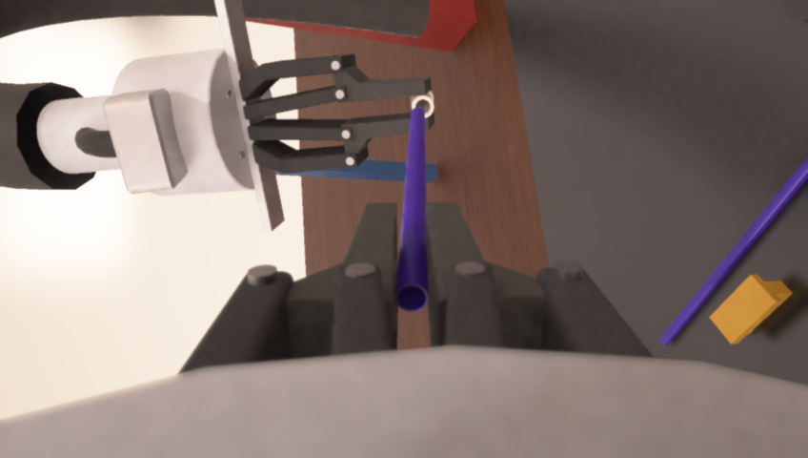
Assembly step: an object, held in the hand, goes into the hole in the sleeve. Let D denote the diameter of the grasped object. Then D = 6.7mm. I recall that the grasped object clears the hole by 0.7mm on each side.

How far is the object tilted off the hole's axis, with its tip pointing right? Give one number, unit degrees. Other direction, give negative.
2
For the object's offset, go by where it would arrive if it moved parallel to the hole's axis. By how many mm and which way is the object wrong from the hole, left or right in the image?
3.4 mm left
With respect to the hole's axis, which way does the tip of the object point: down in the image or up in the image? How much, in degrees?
Up, 4 degrees
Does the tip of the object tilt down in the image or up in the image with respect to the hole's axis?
Up
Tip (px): (417, 114)
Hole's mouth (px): (422, 107)
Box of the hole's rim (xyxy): [415, 99, 430, 114]
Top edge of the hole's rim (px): (422, 99)
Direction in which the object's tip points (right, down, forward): [0.03, -0.41, 0.91]
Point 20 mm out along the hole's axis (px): (424, 112)
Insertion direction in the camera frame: [0.00, -0.35, 0.94]
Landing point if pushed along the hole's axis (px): (416, 105)
